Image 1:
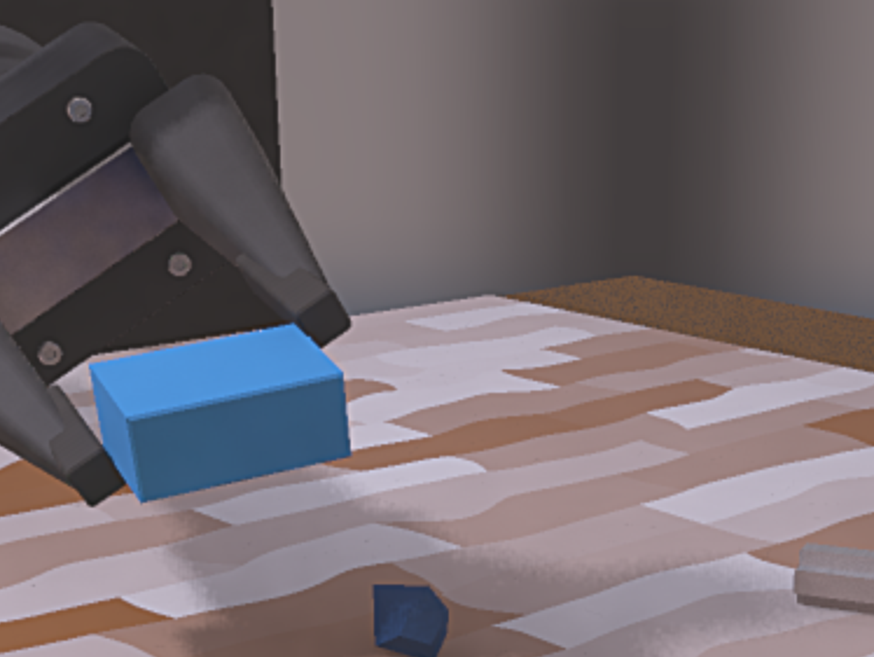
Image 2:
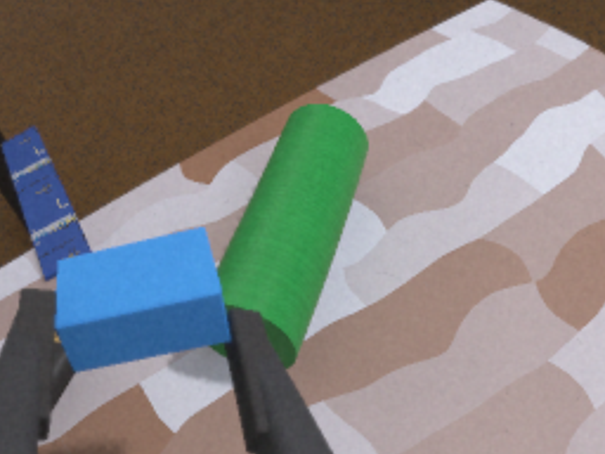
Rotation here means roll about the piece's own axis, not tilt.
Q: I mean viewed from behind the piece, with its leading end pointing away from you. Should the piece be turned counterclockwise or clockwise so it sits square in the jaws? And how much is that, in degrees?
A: Clockwise, 24°
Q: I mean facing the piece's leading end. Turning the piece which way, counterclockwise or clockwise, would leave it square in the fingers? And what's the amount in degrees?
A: Counterclockwise, 24°
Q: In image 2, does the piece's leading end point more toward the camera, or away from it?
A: Away
